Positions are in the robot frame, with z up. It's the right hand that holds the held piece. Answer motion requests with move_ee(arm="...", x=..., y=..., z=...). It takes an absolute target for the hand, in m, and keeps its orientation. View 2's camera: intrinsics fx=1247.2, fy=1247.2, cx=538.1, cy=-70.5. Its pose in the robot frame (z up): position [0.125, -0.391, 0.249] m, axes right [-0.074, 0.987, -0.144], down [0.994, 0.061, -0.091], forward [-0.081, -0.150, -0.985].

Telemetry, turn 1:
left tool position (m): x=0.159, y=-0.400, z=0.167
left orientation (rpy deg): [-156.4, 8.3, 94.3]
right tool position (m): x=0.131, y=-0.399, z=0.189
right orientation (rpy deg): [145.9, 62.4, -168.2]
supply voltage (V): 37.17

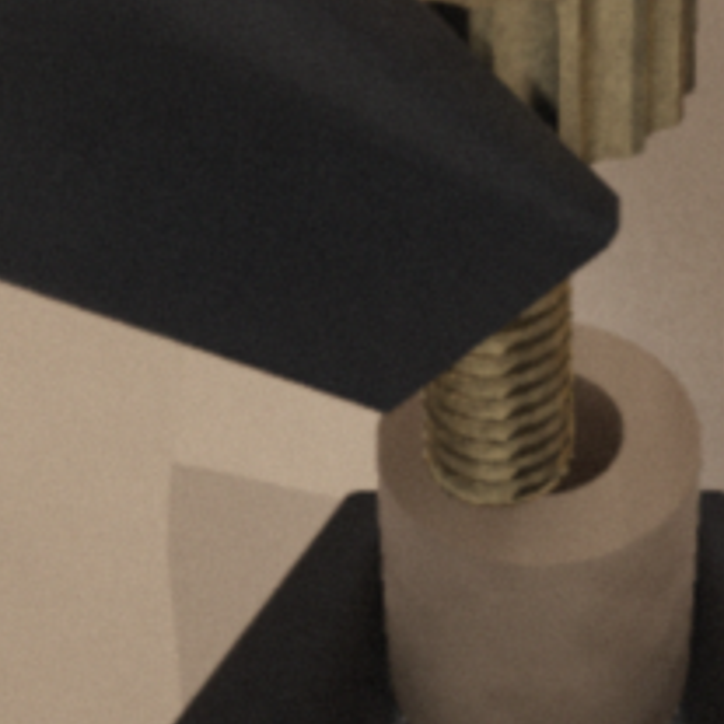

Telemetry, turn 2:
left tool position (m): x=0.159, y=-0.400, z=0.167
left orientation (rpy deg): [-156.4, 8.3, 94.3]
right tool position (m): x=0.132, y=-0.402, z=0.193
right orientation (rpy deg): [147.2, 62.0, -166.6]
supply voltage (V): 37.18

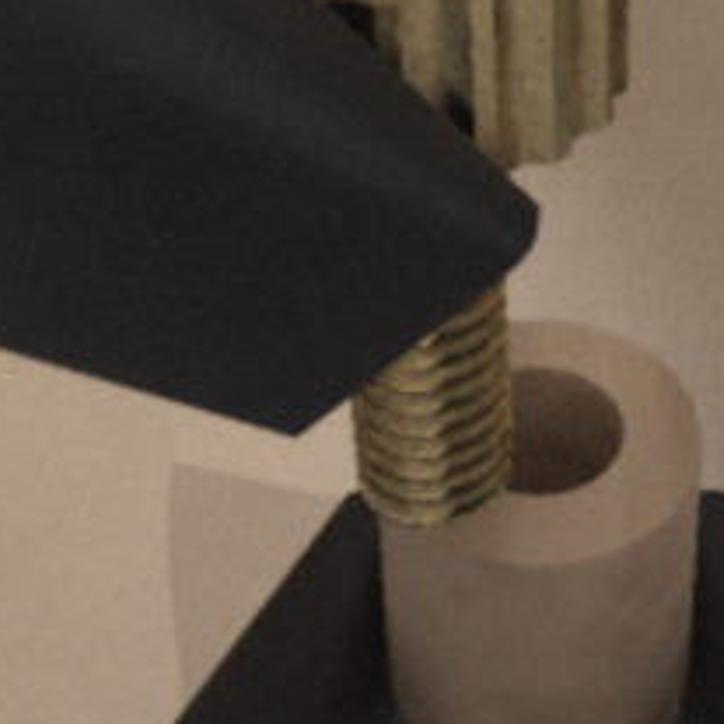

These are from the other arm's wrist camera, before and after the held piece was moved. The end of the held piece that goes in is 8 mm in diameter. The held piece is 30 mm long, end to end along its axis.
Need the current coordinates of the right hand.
x=0.132, y=-0.402, z=0.193

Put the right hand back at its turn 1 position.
move_ee(arm="right", x=0.131, y=-0.399, z=0.189)

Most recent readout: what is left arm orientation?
[-156.4, 8.3, 94.3]

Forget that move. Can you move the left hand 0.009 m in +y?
move_ee(arm="left", x=0.159, y=-0.391, z=0.167)
